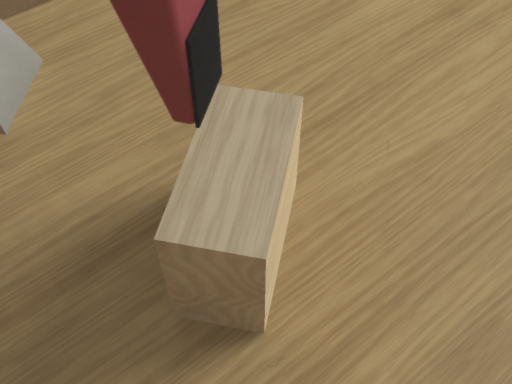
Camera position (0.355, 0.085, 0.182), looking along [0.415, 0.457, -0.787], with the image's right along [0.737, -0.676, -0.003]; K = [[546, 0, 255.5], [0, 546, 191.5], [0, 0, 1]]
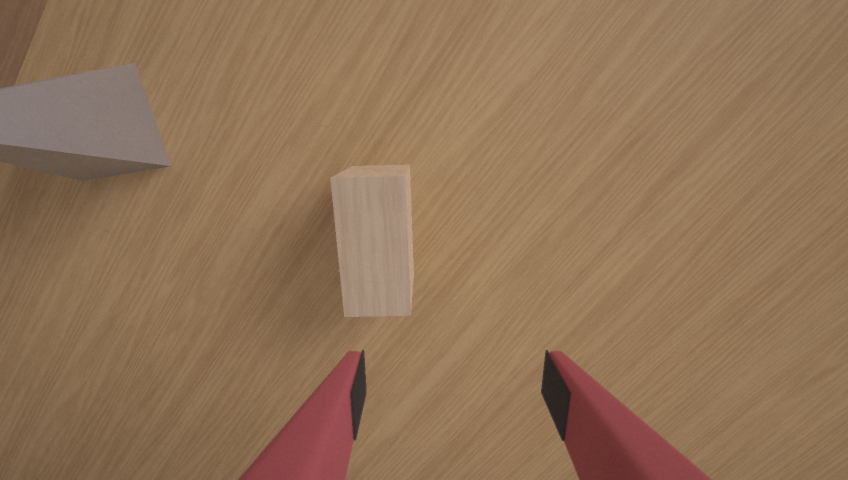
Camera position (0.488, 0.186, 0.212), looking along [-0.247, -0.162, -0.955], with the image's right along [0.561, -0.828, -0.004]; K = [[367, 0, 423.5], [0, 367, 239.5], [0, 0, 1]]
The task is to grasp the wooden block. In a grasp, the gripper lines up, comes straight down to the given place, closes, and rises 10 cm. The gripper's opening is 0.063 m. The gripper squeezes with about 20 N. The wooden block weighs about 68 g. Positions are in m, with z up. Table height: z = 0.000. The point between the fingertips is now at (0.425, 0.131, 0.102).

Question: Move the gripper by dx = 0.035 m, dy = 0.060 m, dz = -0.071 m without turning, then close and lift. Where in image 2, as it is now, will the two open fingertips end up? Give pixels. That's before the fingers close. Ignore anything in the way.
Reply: (320, 170) and (449, 170)

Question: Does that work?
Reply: Yes.

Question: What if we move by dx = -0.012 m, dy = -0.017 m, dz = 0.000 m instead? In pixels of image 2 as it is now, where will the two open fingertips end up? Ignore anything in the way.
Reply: (387, 416) and (557, 416)

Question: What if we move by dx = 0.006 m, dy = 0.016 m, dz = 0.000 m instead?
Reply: (336, 336) and (519, 336)
